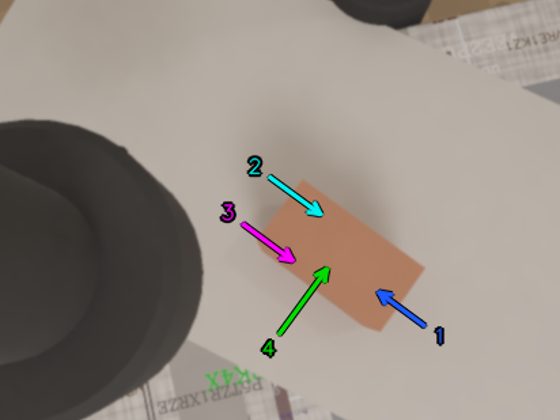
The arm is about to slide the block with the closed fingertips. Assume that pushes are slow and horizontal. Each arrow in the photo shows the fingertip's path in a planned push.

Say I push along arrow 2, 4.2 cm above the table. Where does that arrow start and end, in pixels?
From [270, 177] to [320, 214]

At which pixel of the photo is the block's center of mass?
[335, 258]

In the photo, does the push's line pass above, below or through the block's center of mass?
Above it

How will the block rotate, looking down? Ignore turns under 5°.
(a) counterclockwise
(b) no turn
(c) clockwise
c
